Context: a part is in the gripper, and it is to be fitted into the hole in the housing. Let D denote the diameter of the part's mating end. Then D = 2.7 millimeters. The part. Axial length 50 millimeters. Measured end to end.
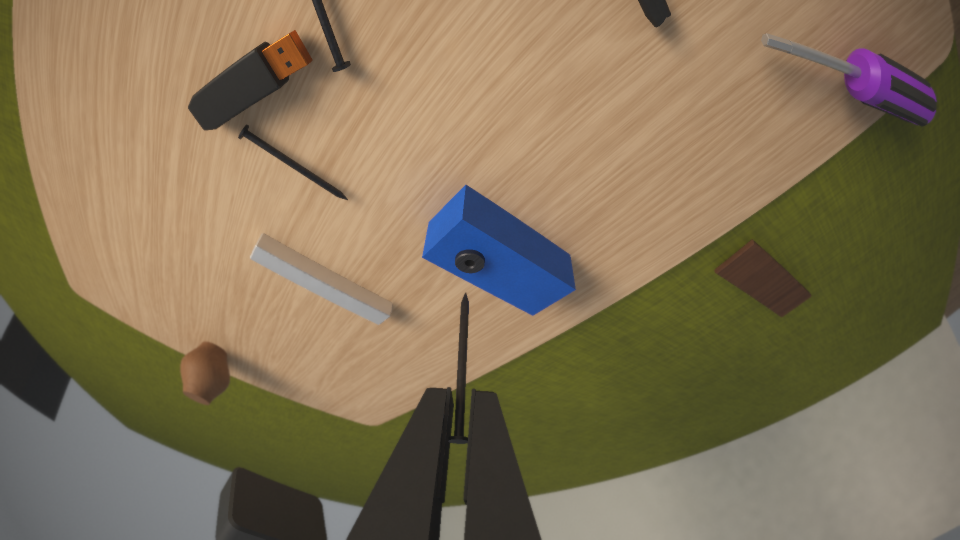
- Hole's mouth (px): [469, 264]
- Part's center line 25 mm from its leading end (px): [462, 360]
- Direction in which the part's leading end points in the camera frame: [0.02, -0.79, 0.61]
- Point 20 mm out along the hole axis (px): [466, 309]

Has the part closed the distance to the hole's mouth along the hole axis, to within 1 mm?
No
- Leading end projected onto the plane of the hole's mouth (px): [468, 260]
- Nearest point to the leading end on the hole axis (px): [467, 296]

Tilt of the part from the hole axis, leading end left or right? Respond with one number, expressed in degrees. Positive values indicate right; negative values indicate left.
-1

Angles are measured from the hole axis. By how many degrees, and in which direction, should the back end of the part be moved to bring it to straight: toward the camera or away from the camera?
3°, toward the camera

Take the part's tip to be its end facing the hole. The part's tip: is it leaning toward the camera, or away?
toward

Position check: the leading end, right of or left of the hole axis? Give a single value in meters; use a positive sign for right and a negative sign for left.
-0.0007

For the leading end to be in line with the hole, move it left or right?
Right

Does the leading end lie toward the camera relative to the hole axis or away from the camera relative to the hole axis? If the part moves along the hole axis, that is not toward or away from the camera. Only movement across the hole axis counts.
Toward

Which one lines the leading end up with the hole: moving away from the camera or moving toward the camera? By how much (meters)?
0.0021 m away
